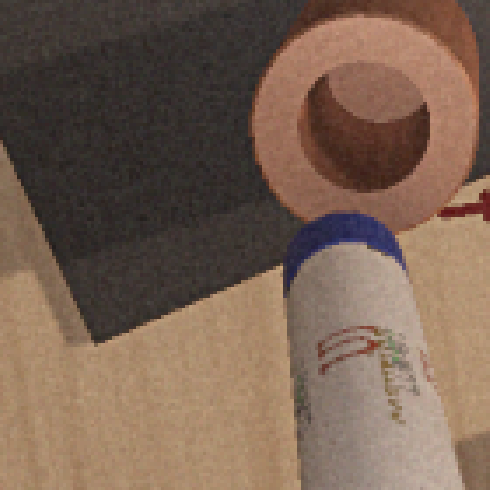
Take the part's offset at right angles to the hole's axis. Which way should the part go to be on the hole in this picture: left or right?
right

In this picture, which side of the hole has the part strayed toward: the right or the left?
It has strayed toward the left.

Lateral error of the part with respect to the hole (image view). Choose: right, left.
Left

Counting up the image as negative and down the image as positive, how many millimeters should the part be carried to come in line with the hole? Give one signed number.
-11 mm

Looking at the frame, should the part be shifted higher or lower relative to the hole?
Higher

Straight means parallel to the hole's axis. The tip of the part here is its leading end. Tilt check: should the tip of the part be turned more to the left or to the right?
right

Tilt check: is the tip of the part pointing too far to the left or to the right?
left

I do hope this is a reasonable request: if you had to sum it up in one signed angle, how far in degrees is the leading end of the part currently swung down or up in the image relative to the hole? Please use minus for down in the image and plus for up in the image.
+6°
